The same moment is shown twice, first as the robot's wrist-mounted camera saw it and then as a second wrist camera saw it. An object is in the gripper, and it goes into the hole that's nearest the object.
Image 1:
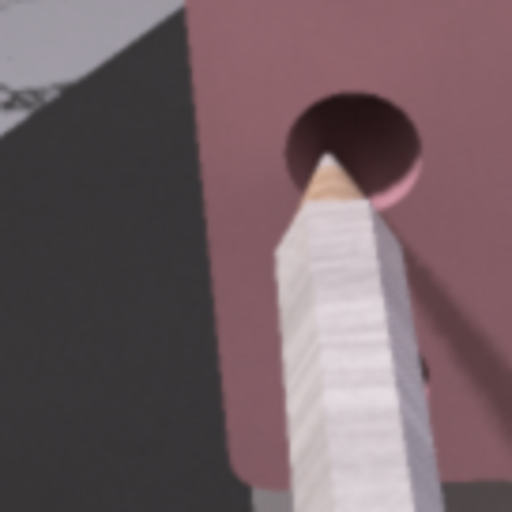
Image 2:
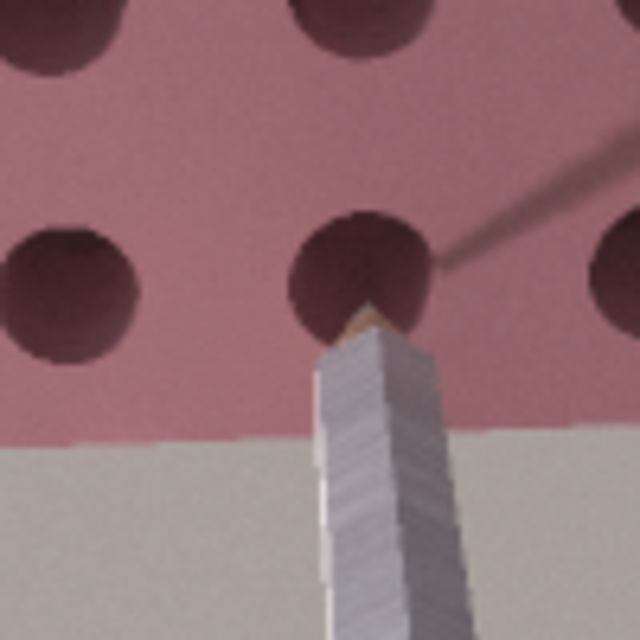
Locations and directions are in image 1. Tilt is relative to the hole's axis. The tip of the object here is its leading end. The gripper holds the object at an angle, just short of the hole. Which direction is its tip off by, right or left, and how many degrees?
Left, 3 degrees

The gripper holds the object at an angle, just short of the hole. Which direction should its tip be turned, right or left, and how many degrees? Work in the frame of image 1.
Right, 3 degrees

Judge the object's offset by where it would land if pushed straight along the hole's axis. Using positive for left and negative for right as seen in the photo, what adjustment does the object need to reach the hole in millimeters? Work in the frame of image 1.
-2.2 mm

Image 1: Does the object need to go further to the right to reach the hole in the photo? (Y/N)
Y

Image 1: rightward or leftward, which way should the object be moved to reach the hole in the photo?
rightward
